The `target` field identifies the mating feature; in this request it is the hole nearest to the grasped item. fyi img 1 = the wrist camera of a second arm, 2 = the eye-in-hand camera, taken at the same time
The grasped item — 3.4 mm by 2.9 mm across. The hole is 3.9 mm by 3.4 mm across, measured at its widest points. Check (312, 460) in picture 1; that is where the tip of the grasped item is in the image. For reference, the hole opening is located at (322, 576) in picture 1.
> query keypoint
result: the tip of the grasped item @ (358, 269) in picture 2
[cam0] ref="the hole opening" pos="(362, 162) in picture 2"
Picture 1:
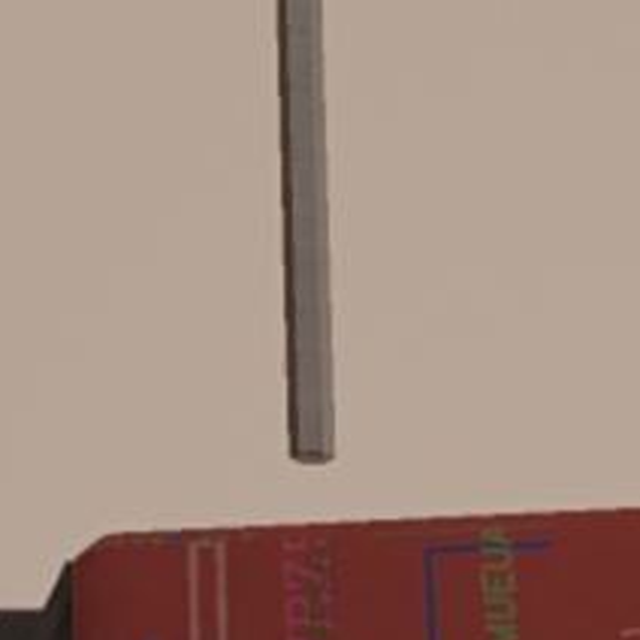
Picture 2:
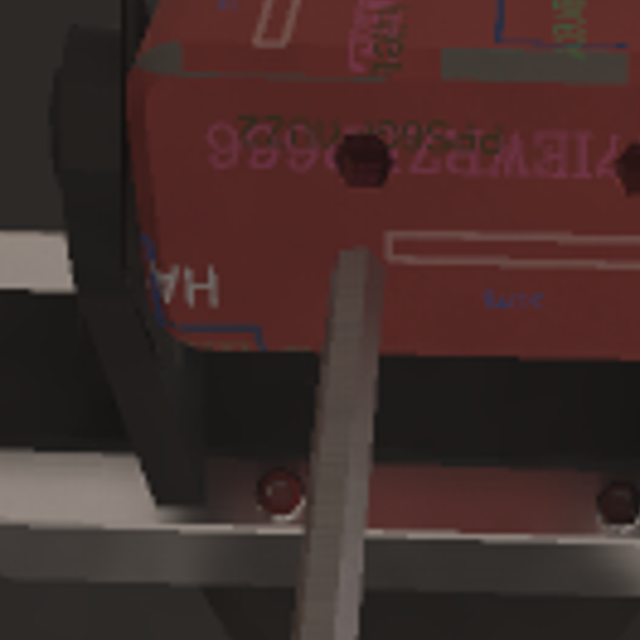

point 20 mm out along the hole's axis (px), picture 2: (338, 297)
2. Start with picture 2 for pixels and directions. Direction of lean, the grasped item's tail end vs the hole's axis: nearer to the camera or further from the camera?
further
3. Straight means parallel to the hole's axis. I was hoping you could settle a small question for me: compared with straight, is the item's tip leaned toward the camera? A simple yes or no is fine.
Yes
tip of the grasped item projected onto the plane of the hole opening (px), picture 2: (366, 219)
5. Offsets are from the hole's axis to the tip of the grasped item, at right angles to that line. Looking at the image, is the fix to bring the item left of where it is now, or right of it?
The fix is to bring it left.
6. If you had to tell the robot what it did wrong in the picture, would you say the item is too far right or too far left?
I'd say it's too far right.
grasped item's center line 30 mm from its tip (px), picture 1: (300, 64)
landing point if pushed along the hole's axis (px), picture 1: (316, 561)
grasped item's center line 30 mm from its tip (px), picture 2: (331, 556)
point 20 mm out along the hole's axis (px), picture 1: (312, 324)
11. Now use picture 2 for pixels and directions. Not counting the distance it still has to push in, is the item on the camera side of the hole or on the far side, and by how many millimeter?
On the far side, 3.6 mm.
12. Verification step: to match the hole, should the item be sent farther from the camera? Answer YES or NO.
NO
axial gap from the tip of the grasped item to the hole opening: 7.6 mm
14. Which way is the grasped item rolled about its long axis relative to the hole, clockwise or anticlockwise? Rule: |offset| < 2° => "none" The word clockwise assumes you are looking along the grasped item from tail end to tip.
anticlockwise
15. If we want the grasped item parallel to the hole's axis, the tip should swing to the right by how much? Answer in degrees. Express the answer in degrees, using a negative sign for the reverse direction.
+2
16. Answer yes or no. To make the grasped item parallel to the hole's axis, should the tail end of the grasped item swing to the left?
yes
